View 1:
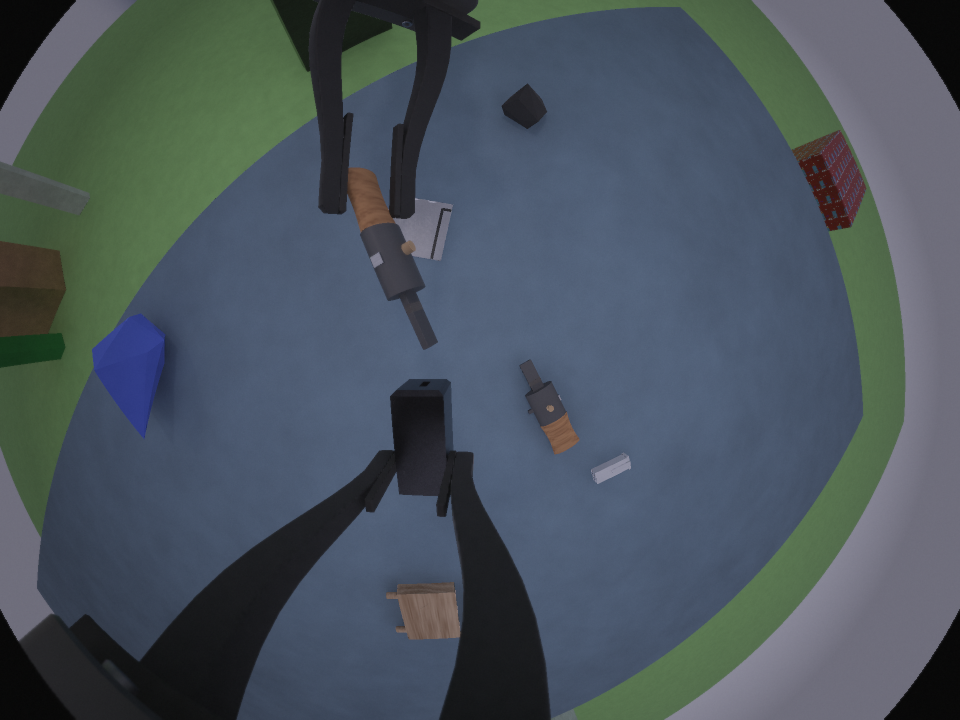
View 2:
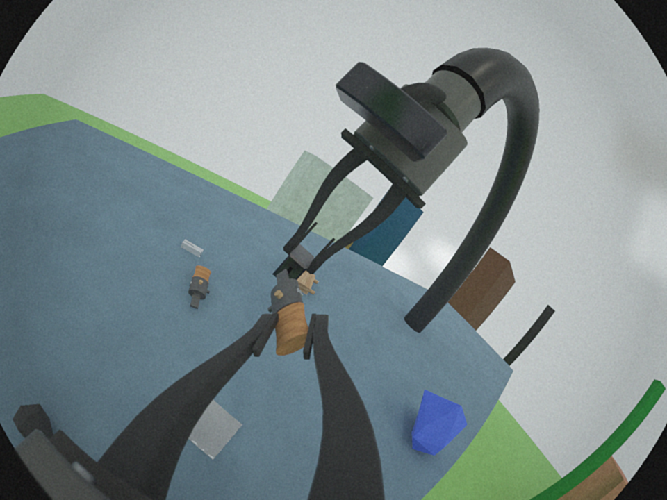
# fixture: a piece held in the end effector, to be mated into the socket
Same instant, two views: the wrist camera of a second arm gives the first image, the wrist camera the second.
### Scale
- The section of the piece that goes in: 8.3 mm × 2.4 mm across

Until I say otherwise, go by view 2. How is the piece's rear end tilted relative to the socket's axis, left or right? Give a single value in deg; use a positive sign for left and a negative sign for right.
-18
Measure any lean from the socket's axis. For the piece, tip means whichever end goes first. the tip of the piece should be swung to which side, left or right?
right
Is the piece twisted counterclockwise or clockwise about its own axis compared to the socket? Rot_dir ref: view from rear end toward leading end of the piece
clockwise
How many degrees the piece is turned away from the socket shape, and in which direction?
16° clockwise
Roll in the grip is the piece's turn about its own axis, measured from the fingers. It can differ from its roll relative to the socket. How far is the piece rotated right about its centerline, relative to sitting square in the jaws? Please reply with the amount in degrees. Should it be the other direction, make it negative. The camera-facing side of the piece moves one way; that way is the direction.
-29
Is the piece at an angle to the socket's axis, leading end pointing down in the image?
no
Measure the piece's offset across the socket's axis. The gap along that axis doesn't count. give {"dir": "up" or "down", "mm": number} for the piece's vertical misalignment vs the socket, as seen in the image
{"dir": "up", "mm": 3}
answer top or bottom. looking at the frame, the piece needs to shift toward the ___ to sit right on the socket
bottom
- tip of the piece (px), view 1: (430, 346)
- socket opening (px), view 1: (424, 383)
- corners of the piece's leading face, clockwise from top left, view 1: (423, 350), (432, 344), (438, 342), (429, 347)
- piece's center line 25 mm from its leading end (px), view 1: (400, 277)
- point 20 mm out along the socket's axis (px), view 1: (422, 324)
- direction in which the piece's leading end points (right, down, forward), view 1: [0.40, 0.90, 0.15]
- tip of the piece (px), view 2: (281, 273)
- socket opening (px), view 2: (288, 271)
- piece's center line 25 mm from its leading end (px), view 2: (285, 294)
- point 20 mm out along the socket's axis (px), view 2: (281, 280)
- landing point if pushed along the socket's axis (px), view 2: (286, 267)
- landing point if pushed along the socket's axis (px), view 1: (432, 384)
